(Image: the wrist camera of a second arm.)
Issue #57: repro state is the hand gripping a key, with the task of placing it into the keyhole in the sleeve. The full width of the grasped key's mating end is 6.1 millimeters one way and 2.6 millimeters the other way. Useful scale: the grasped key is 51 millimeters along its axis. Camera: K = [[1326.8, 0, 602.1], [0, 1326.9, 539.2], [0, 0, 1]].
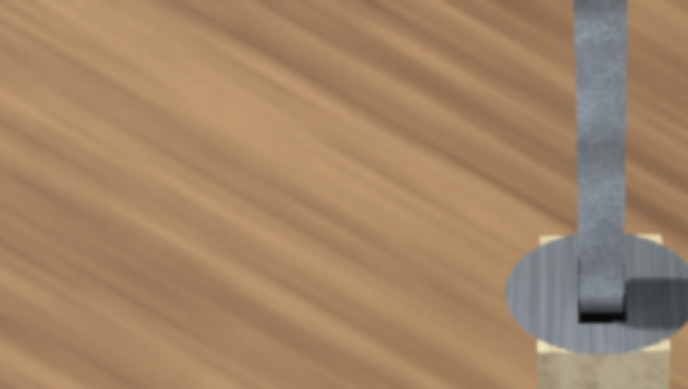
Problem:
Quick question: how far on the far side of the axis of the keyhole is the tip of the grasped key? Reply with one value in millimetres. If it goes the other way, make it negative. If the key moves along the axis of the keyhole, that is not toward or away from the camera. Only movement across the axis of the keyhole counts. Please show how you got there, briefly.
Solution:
Leading end at [601, 302], keyhole at [601, 290]
Gap along the axis ≈ 0.2 mm
Pushed straight in, it lands at [601, 304]
Its miss has a component of 14.3 px towards the camera
Scale that way ≈ 10.24 px/mm
Offset = 14.3 / 10.24 = 1.4 mm
Answer: -1.4
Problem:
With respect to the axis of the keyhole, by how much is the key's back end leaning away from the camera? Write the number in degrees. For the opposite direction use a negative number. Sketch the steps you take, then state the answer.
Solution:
If it were straight, the key would be seen about 51° from end-on
It's seen about 51° from end-on
Its back end leans 51 - 51 = 0°
Answer: 0
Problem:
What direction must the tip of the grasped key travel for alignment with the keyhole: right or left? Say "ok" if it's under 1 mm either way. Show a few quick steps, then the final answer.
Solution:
Leading end at [601, 302], keyhole at [601, 290]
Gap along the axis ≈ 0.2 mm
Pushed straight in, it lands at [601, 304]
Its miss has a component of 0.3 px left
Scale that way ≈ 16.14 px/mm
Offset = 0.3 / 16.14 = 0.0 mm
Answer: ok
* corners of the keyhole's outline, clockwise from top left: [577, 259], [624, 258], [627, 323], [578, 324]
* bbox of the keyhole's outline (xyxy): [577, 258, 627, 324]
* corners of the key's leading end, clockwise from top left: [580, 293], [622, 293], [622, 312], [579, 312]
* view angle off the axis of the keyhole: 52 deg
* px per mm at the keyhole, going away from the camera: 10.1
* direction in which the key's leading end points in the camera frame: [0.00, 0.66, 0.75]
